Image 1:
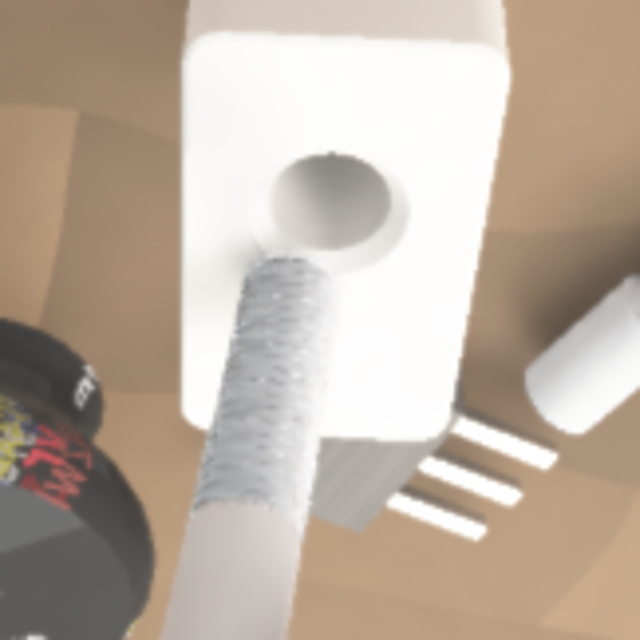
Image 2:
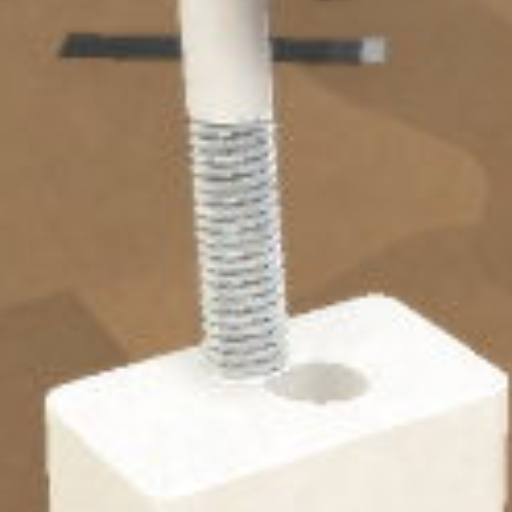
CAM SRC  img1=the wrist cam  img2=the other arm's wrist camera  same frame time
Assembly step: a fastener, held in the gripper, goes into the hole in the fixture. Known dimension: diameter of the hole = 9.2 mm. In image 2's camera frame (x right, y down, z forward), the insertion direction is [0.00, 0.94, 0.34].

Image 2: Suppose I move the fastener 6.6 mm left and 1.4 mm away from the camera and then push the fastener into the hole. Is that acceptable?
Not yet. That move goes the wrong way. Tilt the fastener's rear end 3.2° right and 5.1° toward the camera, pivoting on its tip. Move the fastener 6.6 mm right and 1.4 mm away from the camera. Then slide it straight in.
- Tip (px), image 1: (293, 288)
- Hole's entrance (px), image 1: (329, 214)
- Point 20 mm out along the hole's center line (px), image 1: (325, 408)
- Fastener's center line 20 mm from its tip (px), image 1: (254, 481)
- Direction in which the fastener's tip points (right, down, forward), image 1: [0.17, -0.74, 0.65]
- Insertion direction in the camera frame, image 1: [0.07, -0.75, 0.66]
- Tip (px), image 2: (248, 368)
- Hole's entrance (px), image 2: (319, 372)
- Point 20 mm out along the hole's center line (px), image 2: (319, 175)
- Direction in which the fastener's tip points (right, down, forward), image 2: [0.06, 0.97, 0.25]
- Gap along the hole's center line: 1.2 mm
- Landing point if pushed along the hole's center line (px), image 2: (248, 379)
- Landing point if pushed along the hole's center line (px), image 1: (293, 278)
